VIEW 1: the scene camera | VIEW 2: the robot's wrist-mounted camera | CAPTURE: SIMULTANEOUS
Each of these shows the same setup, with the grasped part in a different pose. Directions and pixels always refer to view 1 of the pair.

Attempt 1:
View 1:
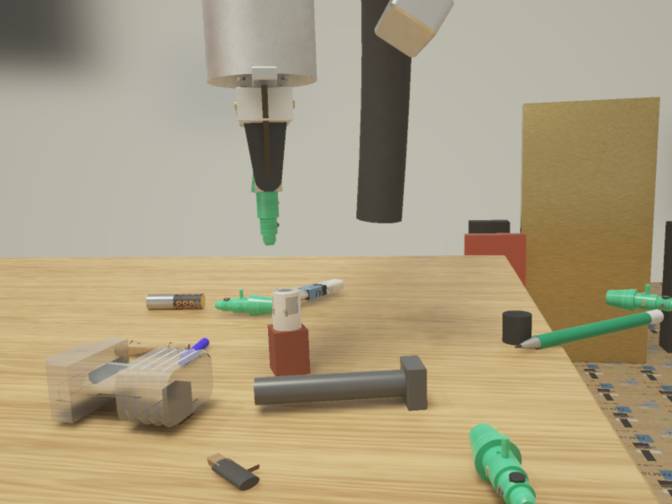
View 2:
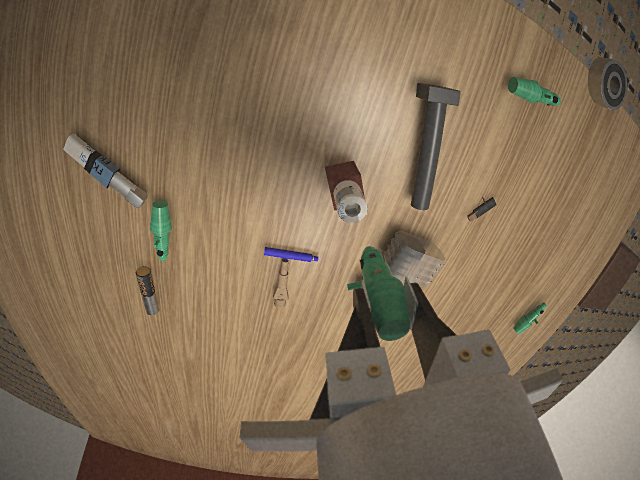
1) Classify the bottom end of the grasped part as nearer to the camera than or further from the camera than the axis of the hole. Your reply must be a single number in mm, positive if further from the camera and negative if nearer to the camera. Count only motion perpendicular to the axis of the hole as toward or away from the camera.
-4

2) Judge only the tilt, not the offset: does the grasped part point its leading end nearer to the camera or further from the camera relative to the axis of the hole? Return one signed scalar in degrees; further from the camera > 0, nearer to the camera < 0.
0

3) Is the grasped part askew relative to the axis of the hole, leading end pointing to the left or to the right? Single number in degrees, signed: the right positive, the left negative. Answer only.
0
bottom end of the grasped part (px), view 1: (269, 244)
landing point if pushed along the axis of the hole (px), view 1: (272, 292)

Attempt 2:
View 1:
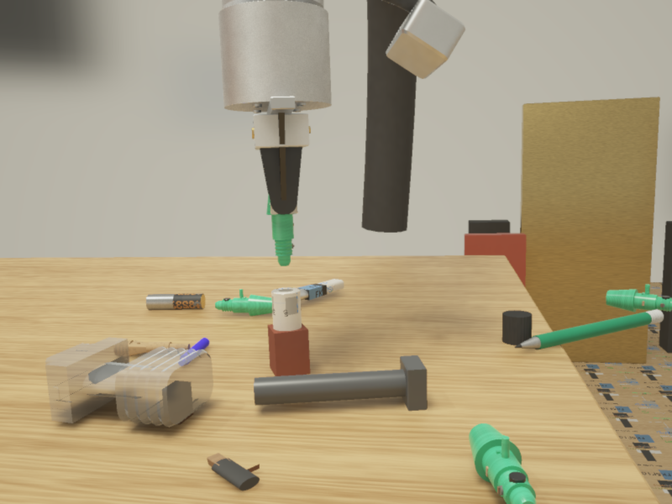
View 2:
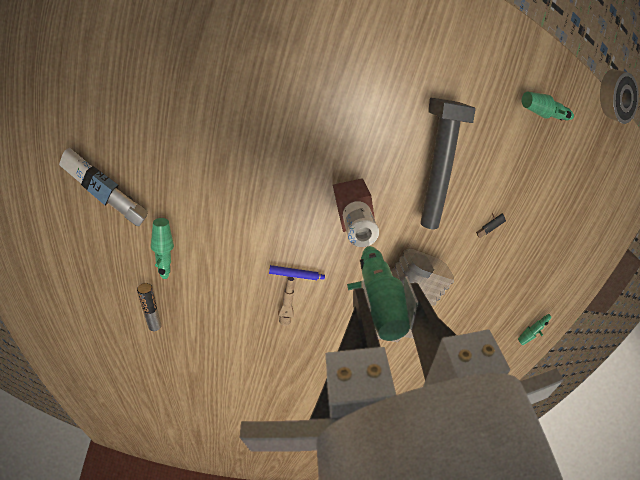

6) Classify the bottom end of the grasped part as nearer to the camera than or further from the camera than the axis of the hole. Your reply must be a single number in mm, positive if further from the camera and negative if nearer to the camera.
0

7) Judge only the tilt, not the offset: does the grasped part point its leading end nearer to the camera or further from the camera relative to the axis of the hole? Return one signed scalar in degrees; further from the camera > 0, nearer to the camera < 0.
0

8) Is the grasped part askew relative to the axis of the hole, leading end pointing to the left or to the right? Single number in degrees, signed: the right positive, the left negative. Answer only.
0
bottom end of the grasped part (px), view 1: (284, 265)
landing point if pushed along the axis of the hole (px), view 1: (285, 290)

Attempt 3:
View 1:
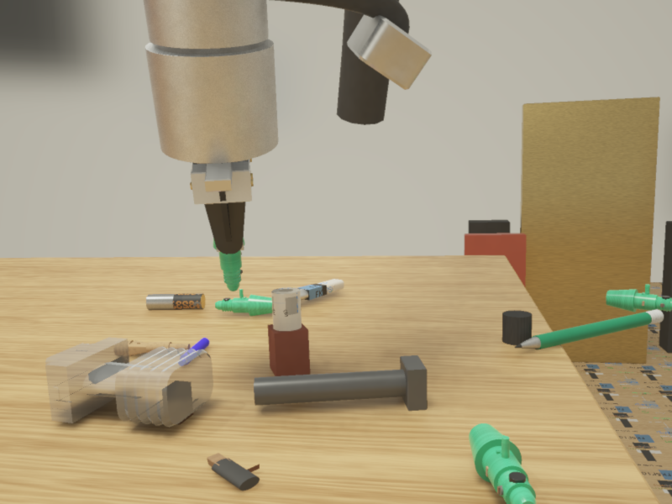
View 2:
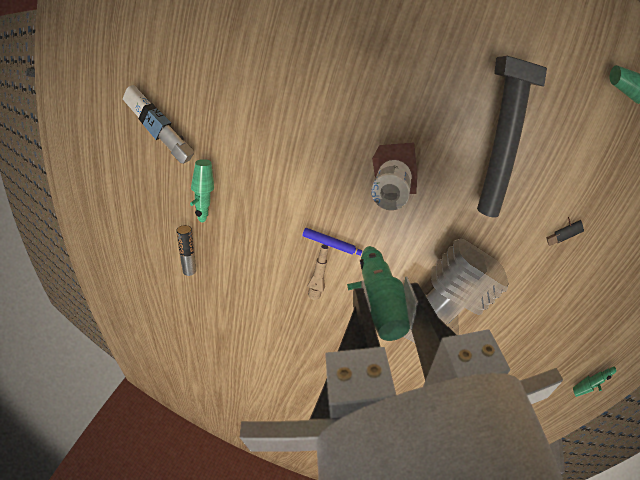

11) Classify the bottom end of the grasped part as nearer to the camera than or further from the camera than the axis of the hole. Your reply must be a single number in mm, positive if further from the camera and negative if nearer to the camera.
8

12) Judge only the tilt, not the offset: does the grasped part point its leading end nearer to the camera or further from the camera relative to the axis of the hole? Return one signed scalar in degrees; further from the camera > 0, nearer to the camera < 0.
21
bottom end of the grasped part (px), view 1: (233, 289)
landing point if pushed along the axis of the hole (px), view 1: (233, 290)
